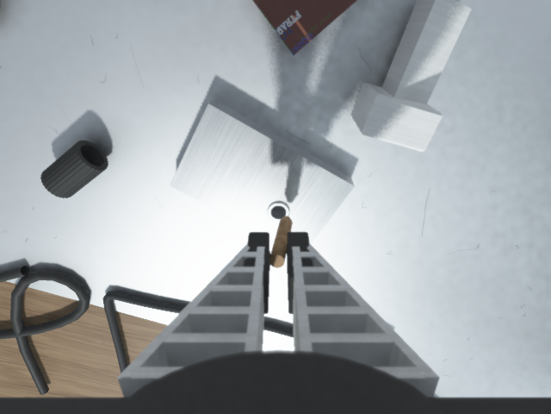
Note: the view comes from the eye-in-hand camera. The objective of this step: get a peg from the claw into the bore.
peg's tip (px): (286, 218)
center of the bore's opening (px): (278, 212)
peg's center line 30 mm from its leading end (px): (278, 255)
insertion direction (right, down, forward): [0.03, -0.47, 0.88]
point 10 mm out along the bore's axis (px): (277, 223)
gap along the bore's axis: 0.0056 m
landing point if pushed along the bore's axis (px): (287, 212)
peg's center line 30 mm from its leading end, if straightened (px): (286, 257)
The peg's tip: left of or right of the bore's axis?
right
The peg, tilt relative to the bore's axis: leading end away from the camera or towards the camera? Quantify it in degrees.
away, 2 degrees
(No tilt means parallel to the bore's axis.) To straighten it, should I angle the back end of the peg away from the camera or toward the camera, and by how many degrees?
Away from the camera, 2 degrees
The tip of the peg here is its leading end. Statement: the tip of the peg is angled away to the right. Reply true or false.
true
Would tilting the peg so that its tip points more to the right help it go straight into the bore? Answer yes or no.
no
